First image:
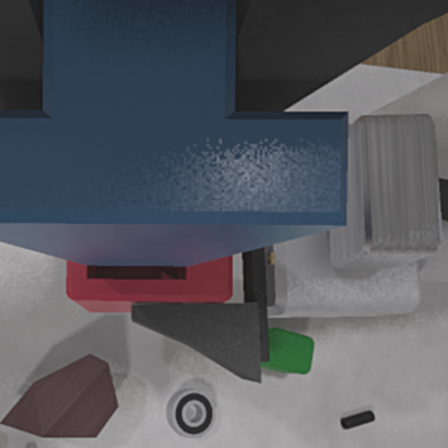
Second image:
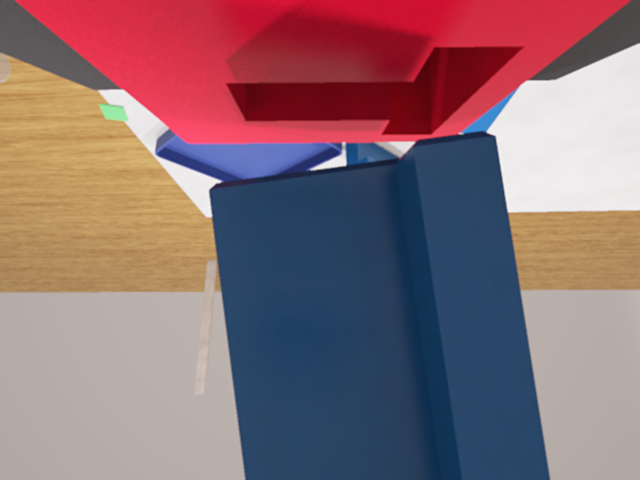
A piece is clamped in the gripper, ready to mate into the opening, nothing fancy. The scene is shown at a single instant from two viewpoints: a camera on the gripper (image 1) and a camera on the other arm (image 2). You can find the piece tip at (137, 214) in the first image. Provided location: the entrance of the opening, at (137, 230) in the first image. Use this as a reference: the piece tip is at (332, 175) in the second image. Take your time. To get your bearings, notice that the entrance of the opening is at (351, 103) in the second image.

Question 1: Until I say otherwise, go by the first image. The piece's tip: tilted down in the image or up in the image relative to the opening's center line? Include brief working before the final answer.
Tip at (137, 214)
50 mm back along its center line: (137, 190)
If it were straight, that would be at (137, 167)
The difference has a component of 22.8 px down in the image
At about 3.6 px/mm, that's 22.8 / 3.6 = 6.3 mm
Its back end leans asin(6.3 / 50) = 7° that way, so its tip points up in the image
Final answer: Up
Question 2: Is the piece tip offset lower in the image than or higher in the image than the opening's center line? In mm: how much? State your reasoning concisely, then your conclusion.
Tip at (137, 214), opening at (137, 230)
Gap along the axis ≈ 12.3 mm
Pushed straight in, it lands at (137, 222)
Its miss has a component of 8.2 px up in the image
Scale that way ≈ 2.51 px/mm
Offset = 8.2 / 2.51 = 3.3 mm
Final answer: 3.3 mm higher
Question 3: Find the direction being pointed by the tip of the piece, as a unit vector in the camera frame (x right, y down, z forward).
[0.02, -0.03, 1.00]
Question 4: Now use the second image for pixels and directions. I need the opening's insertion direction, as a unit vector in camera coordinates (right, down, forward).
[-0.01, -1.00, 0.04]
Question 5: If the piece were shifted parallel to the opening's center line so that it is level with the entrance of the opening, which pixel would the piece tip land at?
(331, 103)
